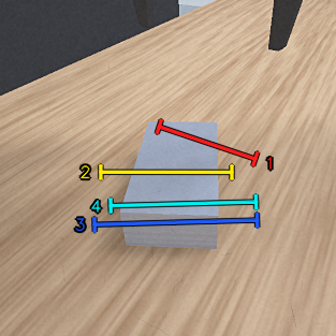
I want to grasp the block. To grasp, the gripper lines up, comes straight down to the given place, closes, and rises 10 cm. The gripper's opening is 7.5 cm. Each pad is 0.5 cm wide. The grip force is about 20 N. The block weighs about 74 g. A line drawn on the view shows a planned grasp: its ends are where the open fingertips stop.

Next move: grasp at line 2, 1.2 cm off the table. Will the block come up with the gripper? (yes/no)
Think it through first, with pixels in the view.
Open fingertips: (100, 172) and (231, 172)
Way in: clear.
The fingers overlap it by 1.1 cm from their tips.
Width at the pads: 4.3 cm
Once gripped, the pads press on it head-on.
Weight: about 74 g
Center of mass: (177, 175), 0.3 cm horizontally from the middle of where it's gripped
The pads can hold that.
Answer: yes
